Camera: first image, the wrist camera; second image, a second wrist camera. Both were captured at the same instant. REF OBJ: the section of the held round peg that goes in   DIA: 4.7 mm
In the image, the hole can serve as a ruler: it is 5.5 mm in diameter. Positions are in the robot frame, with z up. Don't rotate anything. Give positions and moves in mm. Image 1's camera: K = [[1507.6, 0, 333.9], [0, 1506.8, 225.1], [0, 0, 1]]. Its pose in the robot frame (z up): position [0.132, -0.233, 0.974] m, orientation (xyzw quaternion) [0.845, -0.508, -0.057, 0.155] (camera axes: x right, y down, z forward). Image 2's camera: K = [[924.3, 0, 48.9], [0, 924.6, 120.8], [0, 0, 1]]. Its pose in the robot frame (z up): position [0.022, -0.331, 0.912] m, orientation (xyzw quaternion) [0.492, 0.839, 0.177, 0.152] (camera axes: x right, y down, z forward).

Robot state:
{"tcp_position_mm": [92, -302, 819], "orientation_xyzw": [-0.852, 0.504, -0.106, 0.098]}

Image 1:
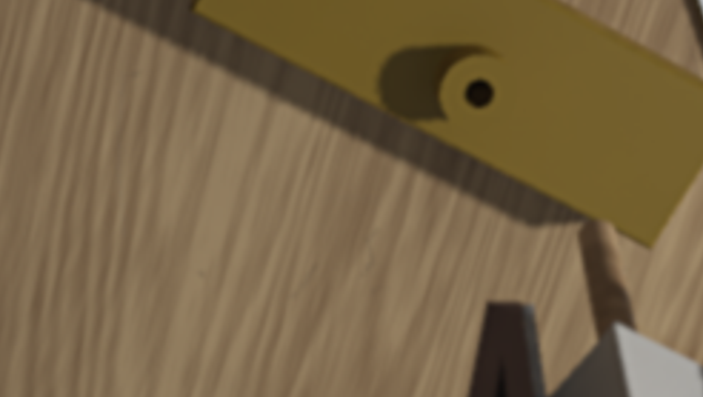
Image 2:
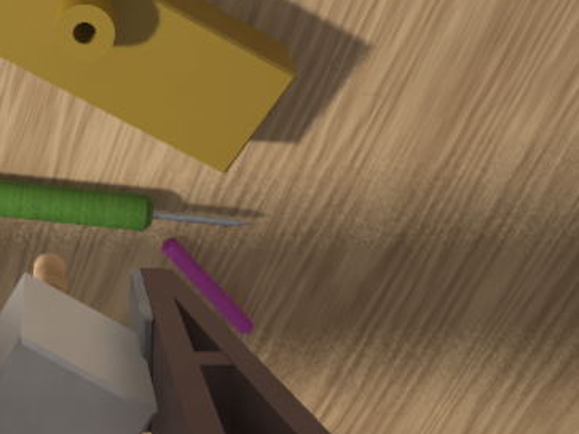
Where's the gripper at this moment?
[92, -302, 819]
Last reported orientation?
[-0.852, 0.504, -0.106, 0.098]
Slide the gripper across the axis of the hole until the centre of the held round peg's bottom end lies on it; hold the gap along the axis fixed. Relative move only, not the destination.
[-4, -1, 0]
